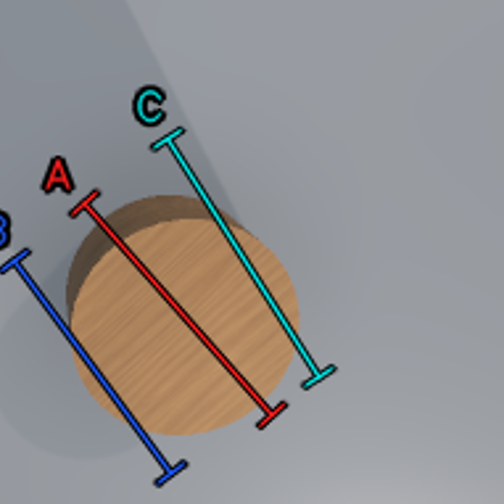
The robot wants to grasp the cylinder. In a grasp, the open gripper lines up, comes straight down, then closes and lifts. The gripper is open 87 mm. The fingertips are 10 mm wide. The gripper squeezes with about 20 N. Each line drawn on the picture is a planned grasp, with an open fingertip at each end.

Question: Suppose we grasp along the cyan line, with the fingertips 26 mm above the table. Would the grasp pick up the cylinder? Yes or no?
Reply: No
